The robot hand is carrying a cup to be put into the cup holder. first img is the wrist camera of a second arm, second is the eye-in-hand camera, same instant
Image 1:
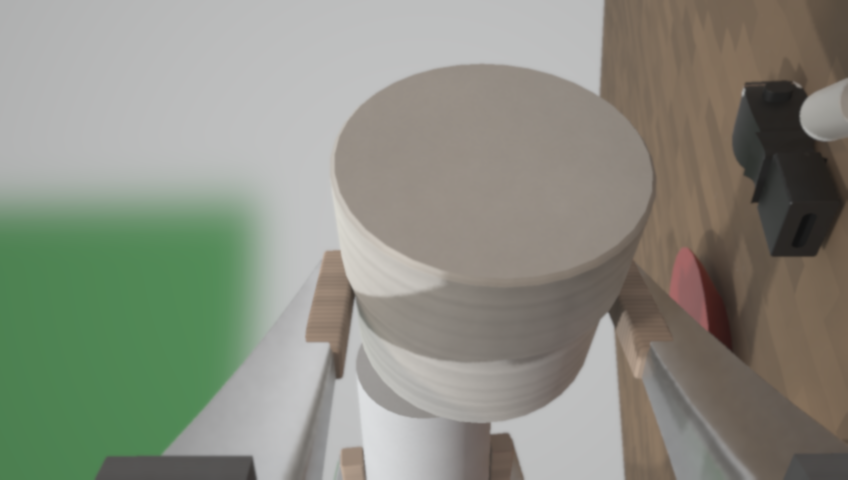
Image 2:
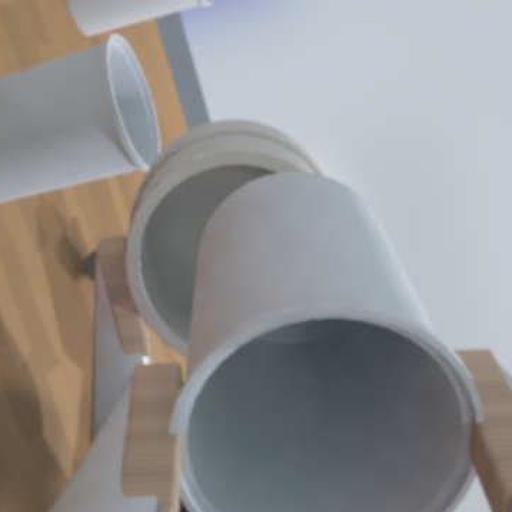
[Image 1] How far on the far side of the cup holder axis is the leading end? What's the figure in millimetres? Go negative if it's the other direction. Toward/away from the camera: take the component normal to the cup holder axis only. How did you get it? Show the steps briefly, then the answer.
Image 1: leading end at (424, 359), cup holder at (474, 315)
Image 2: leading end at (292, 262), cup holder at (237, 263)
Let g be the gap along the axis, d the offset away from image 1's camera, and s the offset to the right in image 1
s ≈ -11.5 mm
In image 1 it looks 13.1 mm out along the axis: 0.57 g - 0.82 d - 0.06 s = 13.1
In image 2 it looks 0.6 mm out along the axis: 0.25 g - 0.96 d + 0.13 s = 0.6
Solving: g = 29.8 mm, d = 5.6 mm
=> +5.6

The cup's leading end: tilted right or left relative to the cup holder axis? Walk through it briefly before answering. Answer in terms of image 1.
Leading end at (424, 359)
50 mm back along its center line: (427, 461)
If it were straight, that would be at (424, 438)
The difference has a component of 4.7 px right
At about 3.11 px/mm, that's 4.7 / 3.11 = 1.5 mm
Its back end leans asin(1.5 / 50) = 2° that way, so its leading end points left
=> Left

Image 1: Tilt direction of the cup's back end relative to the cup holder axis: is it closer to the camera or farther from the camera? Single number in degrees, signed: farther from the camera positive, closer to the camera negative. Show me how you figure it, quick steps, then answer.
Leading end at (424, 359)
50 mm back along its center line: (427, 461)
If it were straight, that would be at (424, 438)
The difference has a component of 22.8 px closer to the camera
At about 3.01 px/mm, that's 22.8 / 3.01 = 7.6 mm
Its back end leans asin(7.6 / 50) = 9° that way, so its leading end points farther from the camera
=> -9
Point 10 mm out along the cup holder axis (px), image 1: (471, 339)
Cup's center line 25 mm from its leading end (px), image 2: (302, 321)
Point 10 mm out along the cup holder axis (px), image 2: (238, 275)
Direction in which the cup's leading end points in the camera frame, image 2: [-0.01, -0.48, 0.88]
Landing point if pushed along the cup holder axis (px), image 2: (281, 228)
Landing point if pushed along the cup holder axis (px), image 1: (424, 291)
